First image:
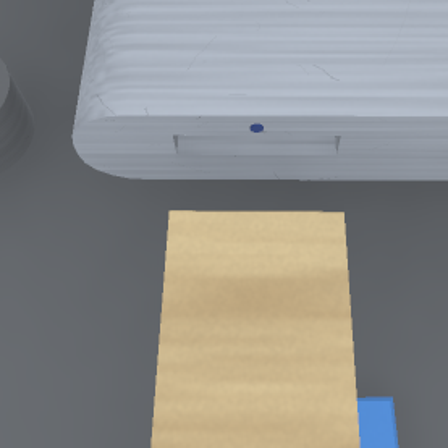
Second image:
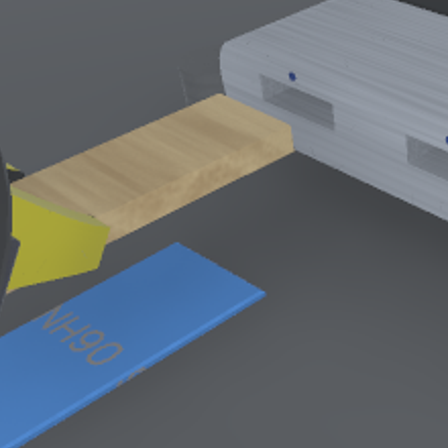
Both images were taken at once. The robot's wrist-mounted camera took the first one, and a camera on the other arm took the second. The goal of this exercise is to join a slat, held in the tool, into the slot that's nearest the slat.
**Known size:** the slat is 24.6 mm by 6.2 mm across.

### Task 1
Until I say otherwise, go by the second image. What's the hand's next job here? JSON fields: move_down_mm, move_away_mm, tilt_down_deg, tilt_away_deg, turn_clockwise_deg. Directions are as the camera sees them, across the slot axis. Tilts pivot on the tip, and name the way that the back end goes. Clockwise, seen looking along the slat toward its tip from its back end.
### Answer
{"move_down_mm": -0.1, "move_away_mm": -0.1, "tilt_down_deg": 0, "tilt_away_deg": 0, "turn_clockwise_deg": 0}
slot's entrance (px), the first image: (256,145)
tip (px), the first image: (256,218)
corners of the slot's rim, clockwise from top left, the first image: (172,135), (340,135), (336,155), (176,154)
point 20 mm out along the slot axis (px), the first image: (256,276)
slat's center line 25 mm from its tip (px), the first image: (255,411)
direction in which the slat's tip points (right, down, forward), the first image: [0.01, -0.84, 0.55]
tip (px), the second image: (256,121)
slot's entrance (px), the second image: (296,101)
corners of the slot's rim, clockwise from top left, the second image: (259,73), (332,103), (335,131), (263,100)
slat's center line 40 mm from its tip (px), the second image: (99,193)
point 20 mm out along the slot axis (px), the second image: (226,134)
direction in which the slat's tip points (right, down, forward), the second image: [0.69, -0.48, 0.54]
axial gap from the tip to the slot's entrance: 11.6 mm
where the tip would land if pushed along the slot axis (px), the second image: (296,102)
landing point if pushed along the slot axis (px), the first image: (256,145)
